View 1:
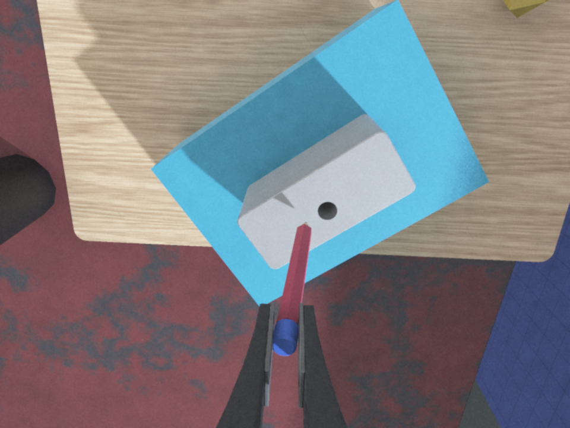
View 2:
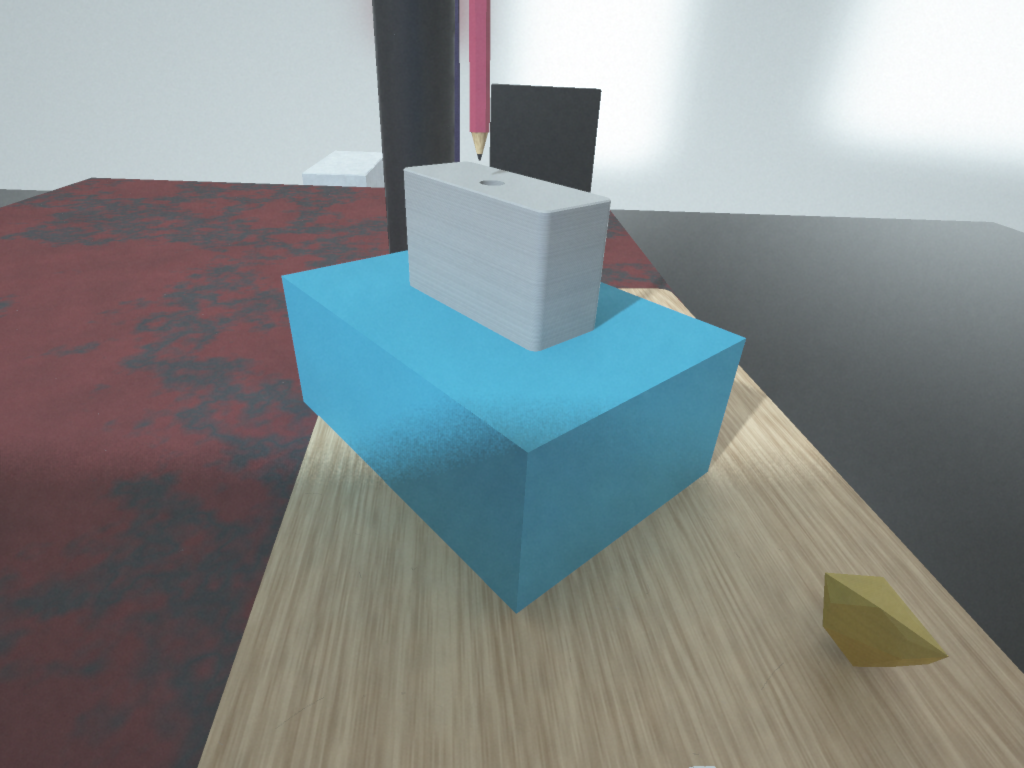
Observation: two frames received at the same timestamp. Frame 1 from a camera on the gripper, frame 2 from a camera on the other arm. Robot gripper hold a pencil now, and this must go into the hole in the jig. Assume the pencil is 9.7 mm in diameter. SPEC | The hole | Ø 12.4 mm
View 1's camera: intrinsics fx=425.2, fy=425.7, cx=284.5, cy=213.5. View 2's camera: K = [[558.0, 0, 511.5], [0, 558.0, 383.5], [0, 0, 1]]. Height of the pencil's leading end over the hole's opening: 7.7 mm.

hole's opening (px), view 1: [327, 211]
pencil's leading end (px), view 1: [305, 222]
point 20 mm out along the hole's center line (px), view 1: [329, 223]
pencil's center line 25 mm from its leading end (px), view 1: [302, 240]
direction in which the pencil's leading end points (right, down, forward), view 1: [0.12, -0.38, 0.92]
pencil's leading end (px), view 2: [479, 160]
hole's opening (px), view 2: [492, 182]
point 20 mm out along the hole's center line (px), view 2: [493, 137]
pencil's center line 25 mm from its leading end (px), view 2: [479, 103]
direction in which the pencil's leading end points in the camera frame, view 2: [-0.03, 0.90, 0.43]
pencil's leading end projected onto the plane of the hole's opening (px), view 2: [479, 177]
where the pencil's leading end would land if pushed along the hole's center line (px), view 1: [305, 217]

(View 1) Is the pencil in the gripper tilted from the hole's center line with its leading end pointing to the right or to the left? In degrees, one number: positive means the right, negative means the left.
5

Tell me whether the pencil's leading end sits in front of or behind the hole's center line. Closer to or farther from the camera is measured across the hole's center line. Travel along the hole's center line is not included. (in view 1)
behind

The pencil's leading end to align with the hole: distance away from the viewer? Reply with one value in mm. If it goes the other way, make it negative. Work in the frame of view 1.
-2.9

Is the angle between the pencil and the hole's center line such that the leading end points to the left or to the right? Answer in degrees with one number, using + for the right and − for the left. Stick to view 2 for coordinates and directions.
1

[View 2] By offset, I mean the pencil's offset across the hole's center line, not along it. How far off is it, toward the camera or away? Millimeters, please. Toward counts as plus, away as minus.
-13.2 mm

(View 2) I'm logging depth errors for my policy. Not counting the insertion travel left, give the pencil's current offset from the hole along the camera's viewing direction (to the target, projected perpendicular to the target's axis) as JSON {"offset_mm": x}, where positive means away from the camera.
{"offset_mm": 13.2}
